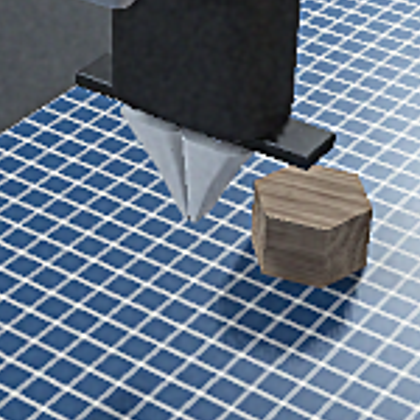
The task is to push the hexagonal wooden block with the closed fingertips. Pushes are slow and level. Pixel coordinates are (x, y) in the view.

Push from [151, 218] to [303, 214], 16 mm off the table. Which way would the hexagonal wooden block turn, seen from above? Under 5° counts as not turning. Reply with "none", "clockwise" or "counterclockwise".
clockwise
